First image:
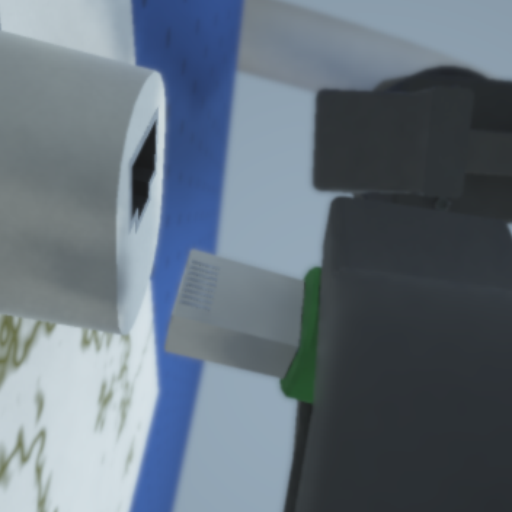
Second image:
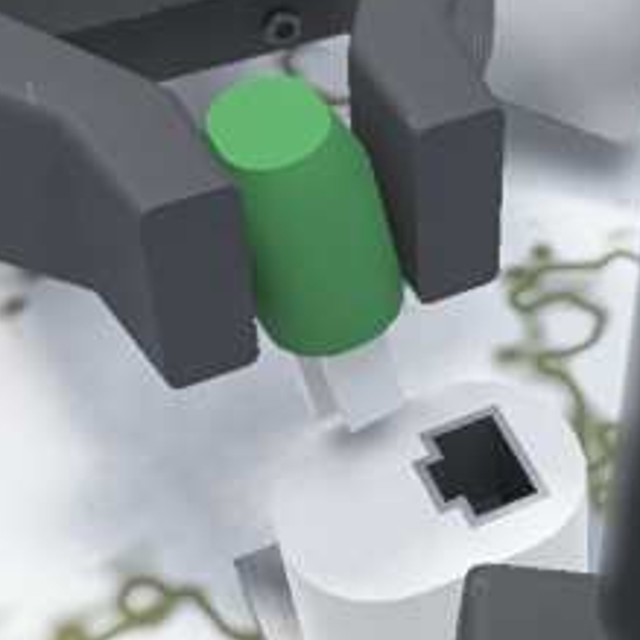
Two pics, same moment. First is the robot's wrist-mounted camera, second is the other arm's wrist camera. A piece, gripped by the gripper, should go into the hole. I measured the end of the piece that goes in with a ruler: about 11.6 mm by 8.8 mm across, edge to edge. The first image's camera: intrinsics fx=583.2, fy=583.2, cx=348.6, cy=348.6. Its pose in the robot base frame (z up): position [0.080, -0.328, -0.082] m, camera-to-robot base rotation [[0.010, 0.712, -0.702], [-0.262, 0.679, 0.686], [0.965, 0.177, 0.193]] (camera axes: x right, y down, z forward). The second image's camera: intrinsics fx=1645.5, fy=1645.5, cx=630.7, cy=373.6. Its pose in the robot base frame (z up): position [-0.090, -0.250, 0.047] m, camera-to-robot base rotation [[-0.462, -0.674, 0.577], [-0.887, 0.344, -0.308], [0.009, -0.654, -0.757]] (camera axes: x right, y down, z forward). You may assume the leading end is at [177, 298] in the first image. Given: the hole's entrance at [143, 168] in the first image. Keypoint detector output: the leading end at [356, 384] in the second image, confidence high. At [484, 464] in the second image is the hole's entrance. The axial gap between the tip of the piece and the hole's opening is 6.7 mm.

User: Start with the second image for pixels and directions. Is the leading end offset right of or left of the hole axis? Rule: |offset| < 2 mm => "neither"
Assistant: left
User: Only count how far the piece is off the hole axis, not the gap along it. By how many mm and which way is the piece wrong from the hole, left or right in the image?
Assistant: 12 mm left
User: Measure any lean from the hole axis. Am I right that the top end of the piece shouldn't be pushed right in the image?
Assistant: No
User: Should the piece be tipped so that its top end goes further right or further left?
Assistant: right
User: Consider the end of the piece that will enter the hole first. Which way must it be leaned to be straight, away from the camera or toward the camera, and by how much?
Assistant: Toward the camera, 2°
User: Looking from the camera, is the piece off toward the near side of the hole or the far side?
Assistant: Far side
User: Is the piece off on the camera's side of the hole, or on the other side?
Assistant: the other side
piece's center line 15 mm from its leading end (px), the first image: [295, 329]
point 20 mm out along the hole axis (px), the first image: [305, 205]
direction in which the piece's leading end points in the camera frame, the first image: [-0.94, -0.24, -0.26]
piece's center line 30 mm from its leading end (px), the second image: [291, 189]
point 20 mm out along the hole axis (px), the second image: [472, 342]
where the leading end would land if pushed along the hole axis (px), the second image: [363, 423]
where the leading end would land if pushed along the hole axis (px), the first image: [119, 287]
